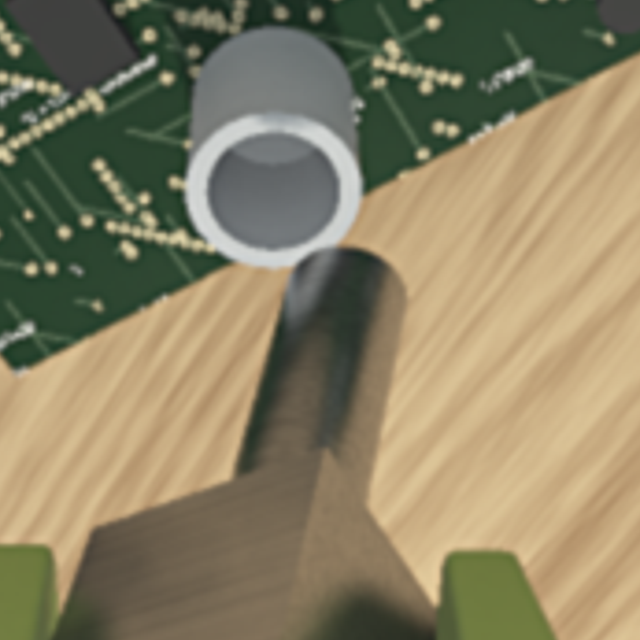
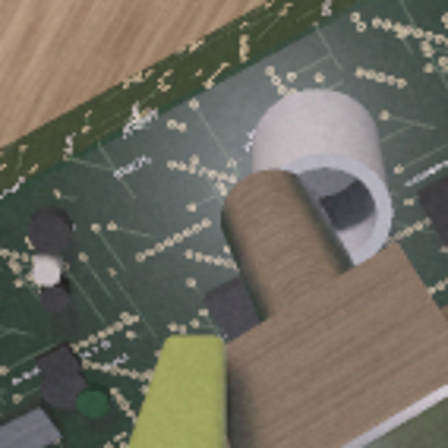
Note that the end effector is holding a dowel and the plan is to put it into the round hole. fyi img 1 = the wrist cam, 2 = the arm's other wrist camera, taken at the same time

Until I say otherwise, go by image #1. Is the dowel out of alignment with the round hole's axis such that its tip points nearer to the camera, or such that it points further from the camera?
Nearer
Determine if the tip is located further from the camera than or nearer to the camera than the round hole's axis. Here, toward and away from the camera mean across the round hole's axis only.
Further
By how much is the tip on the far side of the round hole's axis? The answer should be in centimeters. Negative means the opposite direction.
+0.47
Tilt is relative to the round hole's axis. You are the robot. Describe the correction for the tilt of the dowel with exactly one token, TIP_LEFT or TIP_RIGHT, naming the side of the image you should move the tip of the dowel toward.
TIP_LEFT
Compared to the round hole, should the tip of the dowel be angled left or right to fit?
Left.
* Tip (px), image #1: (346, 297)
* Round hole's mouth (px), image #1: (273, 192)
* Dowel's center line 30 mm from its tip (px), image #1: (282, 558)
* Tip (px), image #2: (270, 215)
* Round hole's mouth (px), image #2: (323, 216)
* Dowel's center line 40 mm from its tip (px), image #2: (374, 430)
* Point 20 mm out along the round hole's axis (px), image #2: (333, 316)
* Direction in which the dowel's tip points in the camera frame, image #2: [-0.17, -0.48, 0.86]
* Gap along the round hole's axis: 0.87 cm
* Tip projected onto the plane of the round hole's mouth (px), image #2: (268, 175)
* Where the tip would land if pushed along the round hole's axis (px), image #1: (342, 240)
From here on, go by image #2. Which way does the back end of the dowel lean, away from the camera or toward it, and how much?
Toward the camera, 2 degrees.
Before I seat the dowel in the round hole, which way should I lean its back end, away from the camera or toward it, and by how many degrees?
Away from the camera, by 2 degrees.
